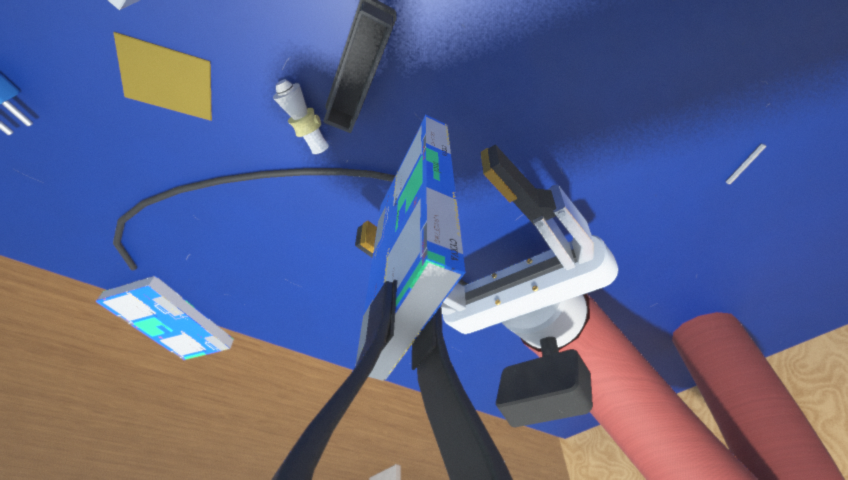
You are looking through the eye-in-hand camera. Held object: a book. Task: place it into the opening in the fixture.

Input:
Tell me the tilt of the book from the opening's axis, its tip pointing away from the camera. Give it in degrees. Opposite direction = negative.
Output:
5
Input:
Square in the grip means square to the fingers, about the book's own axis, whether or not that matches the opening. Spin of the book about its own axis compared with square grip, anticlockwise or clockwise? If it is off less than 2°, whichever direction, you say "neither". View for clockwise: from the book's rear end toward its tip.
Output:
neither
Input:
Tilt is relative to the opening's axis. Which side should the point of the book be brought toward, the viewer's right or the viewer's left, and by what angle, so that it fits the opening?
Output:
The viewer's left, 2°
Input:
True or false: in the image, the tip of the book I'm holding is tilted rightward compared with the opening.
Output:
True
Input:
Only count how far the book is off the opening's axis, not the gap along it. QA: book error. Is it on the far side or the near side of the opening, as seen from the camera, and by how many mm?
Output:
Far side, 33.8 mm
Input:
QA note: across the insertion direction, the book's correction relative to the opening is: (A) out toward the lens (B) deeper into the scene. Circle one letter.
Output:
A
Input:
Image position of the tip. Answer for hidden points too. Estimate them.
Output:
(411, 167)
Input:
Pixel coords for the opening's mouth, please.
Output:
(355, 78)
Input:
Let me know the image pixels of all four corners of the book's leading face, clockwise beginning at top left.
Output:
(426, 115), (446, 124), (399, 212), (381, 205)
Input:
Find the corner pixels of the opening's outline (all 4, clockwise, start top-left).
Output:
(362, 15), (387, 28), (348, 129), (327, 120)
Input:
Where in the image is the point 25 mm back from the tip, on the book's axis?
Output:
(410, 188)
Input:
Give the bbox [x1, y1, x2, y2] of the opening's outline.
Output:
[327, 15, 387, 129]
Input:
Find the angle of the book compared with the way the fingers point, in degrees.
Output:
5
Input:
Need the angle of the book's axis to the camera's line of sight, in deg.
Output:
28
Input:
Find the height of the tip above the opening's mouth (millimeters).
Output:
39.1
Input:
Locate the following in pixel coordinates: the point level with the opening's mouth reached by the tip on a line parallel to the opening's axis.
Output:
(411, 136)
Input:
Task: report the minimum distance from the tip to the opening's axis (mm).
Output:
52.1
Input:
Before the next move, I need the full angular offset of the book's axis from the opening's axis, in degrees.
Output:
5
